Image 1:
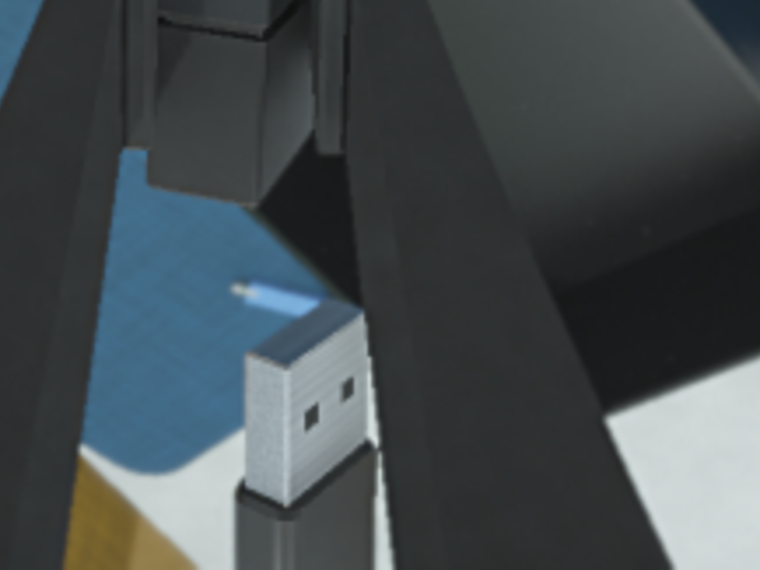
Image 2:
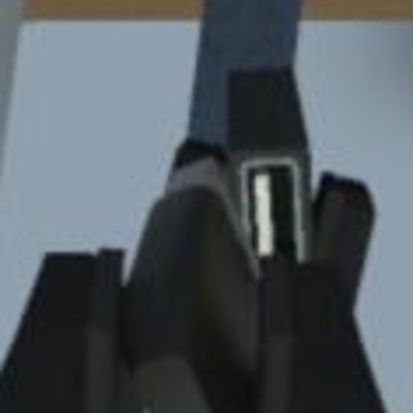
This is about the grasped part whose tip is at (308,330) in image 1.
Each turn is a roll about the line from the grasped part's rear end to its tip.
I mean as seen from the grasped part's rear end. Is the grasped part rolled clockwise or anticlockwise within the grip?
Anticlockwise

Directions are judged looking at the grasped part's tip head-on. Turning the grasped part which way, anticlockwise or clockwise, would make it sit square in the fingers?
Anticlockwise

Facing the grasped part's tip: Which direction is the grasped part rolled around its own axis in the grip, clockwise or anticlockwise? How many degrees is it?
26 degrees clockwise
